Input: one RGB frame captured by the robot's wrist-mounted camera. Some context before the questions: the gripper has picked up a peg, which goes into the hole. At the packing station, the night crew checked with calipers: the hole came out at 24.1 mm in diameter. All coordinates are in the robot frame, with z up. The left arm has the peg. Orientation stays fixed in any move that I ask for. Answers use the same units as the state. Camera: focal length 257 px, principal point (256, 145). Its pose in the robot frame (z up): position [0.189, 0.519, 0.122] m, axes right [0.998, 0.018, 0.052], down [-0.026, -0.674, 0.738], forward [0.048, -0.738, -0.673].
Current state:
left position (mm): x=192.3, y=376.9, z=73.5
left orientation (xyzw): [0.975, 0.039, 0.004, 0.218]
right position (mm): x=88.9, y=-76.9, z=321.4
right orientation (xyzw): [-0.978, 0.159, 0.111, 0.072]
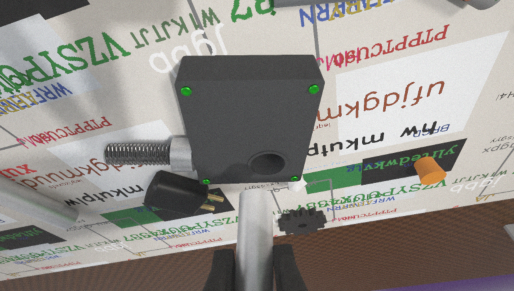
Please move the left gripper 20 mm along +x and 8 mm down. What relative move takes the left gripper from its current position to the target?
x=20.0, y=0.0, z=-8.0
